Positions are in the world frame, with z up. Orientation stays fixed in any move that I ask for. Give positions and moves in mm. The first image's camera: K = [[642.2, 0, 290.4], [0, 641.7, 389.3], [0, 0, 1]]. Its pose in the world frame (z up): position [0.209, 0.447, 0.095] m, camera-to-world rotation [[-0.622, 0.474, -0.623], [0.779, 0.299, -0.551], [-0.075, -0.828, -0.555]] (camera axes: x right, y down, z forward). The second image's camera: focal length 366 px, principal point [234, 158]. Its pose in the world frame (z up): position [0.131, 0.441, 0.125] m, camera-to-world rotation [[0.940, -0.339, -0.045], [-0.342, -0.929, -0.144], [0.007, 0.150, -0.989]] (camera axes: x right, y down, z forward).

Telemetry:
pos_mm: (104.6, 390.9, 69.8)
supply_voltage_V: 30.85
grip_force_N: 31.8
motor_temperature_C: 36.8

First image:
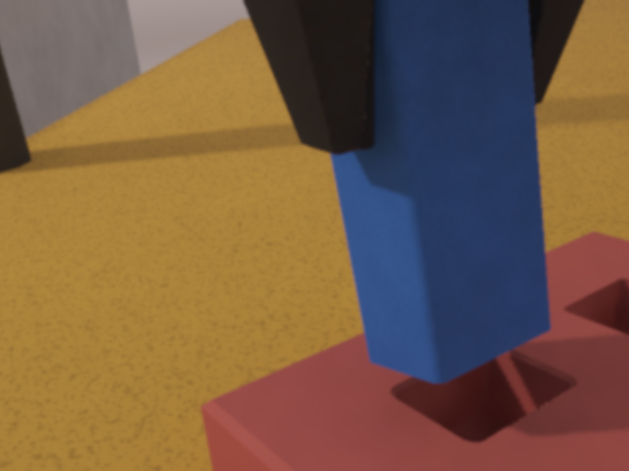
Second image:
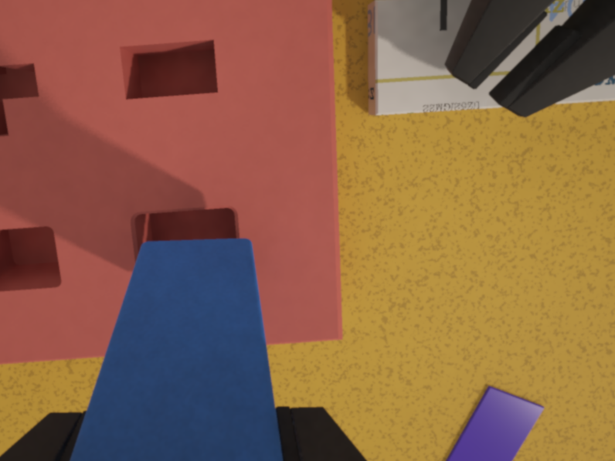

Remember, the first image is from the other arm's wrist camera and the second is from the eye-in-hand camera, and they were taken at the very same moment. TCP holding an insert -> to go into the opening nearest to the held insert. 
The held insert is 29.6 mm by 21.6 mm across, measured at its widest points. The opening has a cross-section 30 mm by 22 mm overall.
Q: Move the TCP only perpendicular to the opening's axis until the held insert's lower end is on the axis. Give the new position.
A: (101.8, 395.6, 69.8)

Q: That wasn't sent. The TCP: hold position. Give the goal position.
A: (104.6, 390.9, 69.8)
